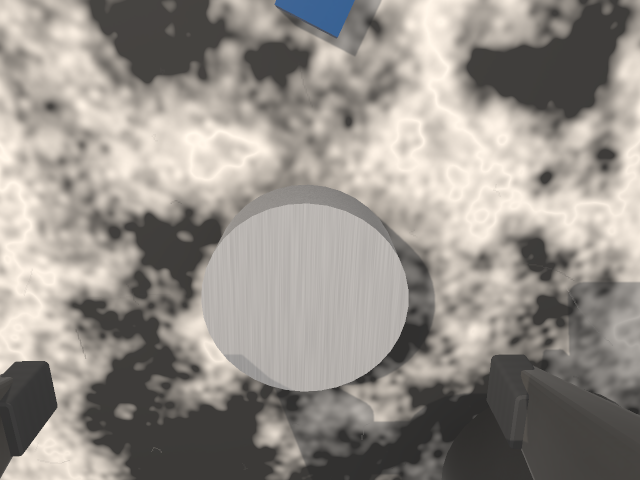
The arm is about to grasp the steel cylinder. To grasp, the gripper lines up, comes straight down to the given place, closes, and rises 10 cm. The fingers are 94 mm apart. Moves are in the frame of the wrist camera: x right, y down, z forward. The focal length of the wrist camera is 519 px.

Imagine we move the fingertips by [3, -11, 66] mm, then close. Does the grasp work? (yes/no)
yes

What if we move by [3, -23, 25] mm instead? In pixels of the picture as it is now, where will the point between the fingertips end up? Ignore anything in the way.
[292, 268]

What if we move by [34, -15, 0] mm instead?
[427, 311]

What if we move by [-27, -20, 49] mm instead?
[200, 274]

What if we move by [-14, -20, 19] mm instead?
[225, 282]
